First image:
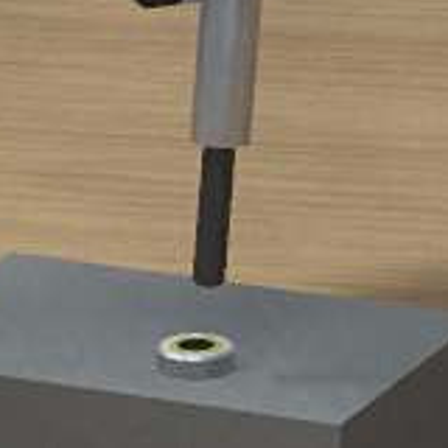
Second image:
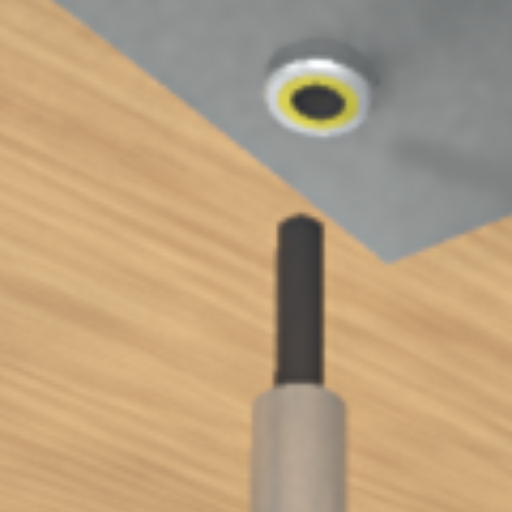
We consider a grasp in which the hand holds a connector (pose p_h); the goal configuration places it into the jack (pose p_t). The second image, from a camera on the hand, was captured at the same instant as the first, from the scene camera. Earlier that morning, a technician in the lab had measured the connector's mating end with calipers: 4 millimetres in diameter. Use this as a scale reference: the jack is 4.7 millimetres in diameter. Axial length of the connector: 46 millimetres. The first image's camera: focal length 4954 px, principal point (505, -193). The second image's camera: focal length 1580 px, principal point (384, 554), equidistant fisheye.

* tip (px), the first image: (208, 284)
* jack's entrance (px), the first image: (195, 345)
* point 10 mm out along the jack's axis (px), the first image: (195, 266)
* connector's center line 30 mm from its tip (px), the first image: (227, 43)
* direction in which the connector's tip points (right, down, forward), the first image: [-0.09, 0.98, 0.17]
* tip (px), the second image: (300, 224)
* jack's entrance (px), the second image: (318, 102)
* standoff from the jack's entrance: 9 mm
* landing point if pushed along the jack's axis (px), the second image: (311, 140)
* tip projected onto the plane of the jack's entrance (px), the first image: (208, 357)

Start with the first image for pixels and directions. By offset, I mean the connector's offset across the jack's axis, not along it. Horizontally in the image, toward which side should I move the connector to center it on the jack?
The left.

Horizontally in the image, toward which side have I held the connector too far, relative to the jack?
The right.

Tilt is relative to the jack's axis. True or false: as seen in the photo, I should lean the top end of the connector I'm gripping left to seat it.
True

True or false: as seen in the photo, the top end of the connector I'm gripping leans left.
False

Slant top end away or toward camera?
toward

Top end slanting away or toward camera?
away

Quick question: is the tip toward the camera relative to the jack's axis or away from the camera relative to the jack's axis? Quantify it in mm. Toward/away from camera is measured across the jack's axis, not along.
toward, 5 mm
